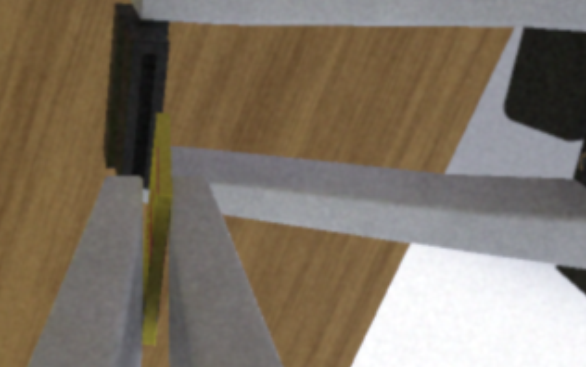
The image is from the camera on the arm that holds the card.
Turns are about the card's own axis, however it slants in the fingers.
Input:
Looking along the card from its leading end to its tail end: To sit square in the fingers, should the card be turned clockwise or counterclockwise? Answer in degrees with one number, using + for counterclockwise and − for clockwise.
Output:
-5
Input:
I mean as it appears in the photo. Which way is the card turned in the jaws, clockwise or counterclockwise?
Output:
Clockwise
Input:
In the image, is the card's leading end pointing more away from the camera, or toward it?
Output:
Away
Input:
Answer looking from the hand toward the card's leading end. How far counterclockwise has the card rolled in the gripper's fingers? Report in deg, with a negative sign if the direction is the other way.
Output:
-5
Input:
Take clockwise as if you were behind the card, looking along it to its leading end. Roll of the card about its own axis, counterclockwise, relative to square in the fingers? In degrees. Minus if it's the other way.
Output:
-5
